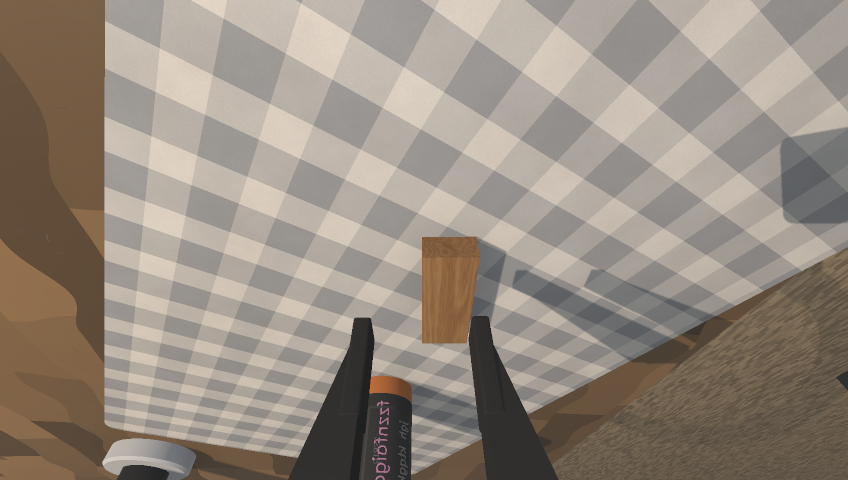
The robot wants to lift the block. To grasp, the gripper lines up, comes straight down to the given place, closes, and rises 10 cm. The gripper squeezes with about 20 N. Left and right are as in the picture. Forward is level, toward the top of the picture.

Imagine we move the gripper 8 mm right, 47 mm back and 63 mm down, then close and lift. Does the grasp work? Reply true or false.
false
